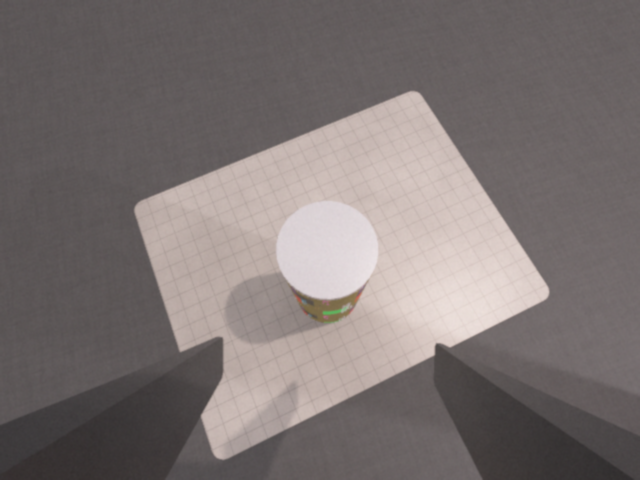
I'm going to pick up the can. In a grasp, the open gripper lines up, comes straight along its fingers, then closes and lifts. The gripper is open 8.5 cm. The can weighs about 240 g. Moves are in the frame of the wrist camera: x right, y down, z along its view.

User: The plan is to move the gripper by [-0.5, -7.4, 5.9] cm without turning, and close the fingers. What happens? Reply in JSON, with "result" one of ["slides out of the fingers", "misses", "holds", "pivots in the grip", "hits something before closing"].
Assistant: {"result": "slides out of the fingers"}

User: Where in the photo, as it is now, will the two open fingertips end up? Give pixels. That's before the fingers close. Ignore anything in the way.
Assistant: [241, 193] and [392, 195]

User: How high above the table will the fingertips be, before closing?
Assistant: 12.8 cm

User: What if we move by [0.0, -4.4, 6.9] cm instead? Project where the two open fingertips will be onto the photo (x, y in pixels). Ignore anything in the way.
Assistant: [253, 245] and [397, 249]

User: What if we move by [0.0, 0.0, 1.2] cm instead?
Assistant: [230, 347] and [425, 353]

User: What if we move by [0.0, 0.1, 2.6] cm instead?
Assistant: [237, 341] and [417, 346]

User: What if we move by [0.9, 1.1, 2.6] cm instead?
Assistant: [256, 361] and [436, 367]

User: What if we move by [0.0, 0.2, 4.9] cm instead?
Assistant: [247, 330] and [406, 335]

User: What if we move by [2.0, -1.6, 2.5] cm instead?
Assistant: [279, 304] and [460, 309]

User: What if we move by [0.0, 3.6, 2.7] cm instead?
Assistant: [238, 412] and [416, 418]

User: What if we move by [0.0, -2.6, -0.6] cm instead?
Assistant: [219, 295] and [438, 301]
